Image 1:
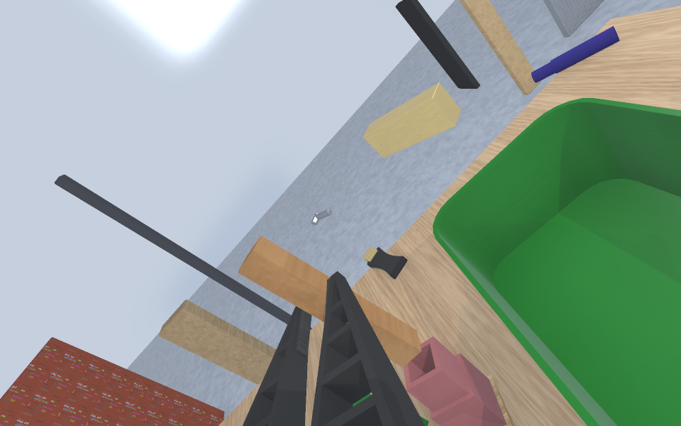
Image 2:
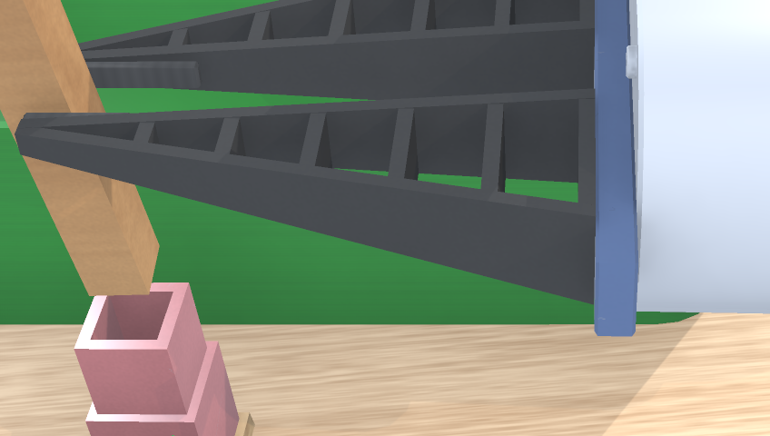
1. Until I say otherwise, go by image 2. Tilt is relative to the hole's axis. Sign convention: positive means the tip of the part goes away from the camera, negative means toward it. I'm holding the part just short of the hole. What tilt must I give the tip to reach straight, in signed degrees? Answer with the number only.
-9
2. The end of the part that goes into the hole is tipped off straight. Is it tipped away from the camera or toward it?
away
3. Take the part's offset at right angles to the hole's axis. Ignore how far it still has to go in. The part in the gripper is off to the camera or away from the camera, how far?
Away from the camera, 2 mm.
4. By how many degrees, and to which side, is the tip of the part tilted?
4° to the right
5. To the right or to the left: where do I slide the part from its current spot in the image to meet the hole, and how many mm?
To the left, 1 mm
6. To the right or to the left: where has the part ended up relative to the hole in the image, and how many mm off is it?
To the right, 1 mm
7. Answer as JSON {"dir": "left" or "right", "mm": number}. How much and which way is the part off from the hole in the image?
{"dir": "right", "mm": 1}
